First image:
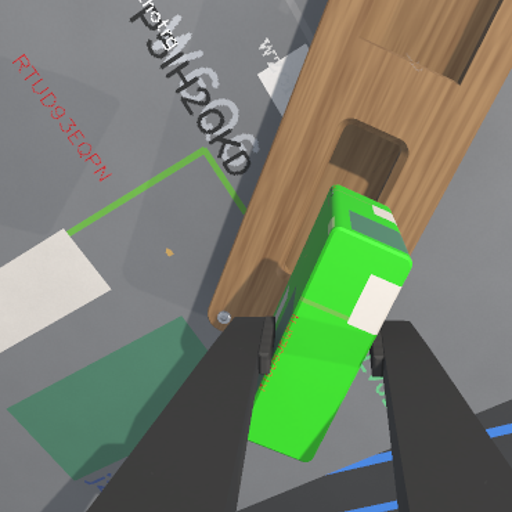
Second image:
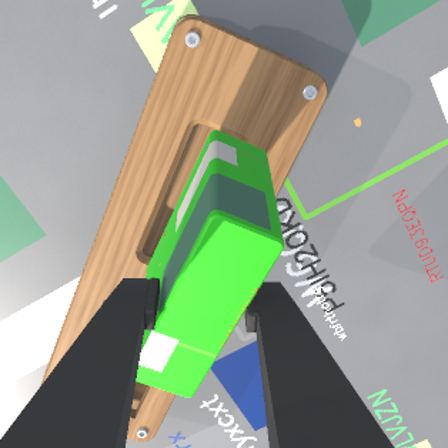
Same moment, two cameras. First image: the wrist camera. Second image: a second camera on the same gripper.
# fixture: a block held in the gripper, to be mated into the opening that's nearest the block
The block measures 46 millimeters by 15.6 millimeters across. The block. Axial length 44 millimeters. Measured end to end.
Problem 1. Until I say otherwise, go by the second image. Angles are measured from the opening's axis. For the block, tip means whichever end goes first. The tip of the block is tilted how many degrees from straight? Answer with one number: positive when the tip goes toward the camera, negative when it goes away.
+7°
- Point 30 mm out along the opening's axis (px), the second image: (193, 240)
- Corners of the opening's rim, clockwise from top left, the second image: (195, 122), (246, 144), (186, 273), (139, 256)
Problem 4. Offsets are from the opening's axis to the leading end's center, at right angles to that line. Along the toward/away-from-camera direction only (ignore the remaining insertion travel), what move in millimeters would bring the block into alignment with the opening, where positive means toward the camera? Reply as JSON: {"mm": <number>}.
{"mm": -7}
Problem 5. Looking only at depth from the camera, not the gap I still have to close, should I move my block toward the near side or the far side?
Toward the far side.
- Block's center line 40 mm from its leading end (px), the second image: (201, 304)
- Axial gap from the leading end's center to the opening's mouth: 29 mm
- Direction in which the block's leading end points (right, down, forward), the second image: [0.03, -0.57, 0.82]
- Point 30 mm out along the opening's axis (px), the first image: (334, 256)
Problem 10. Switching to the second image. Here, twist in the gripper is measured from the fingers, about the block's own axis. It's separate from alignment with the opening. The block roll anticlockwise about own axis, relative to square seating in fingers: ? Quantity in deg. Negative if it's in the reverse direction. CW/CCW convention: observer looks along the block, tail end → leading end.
-23
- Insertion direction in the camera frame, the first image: [0.07, -0.48, 0.87]
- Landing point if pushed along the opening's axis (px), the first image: (328, 238)
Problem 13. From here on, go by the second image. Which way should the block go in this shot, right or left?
It should go left.
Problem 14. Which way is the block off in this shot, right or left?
It's off to the right.
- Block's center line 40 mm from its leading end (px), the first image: (321, 344)
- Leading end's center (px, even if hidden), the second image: (203, 215)
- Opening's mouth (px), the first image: (338, 214)
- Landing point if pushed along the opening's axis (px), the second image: (199, 181)
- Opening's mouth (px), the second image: (190, 202)
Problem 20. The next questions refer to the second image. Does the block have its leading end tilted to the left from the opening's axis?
No
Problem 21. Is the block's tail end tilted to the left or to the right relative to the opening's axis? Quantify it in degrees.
Left, 3 deg
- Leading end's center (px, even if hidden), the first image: (323, 281)
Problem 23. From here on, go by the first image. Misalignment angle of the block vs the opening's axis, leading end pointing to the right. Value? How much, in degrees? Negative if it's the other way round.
-2
